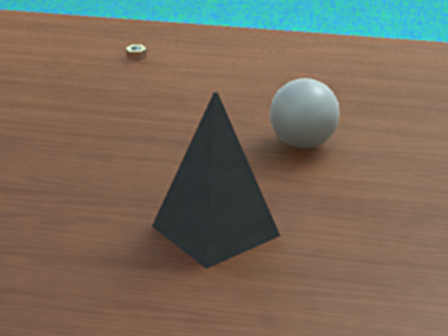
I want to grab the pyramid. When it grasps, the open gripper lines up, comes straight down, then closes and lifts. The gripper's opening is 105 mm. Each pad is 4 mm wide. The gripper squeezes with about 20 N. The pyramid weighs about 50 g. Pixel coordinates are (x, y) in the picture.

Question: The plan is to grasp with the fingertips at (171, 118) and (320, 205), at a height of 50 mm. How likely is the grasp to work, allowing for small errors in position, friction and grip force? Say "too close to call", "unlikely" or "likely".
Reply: likely
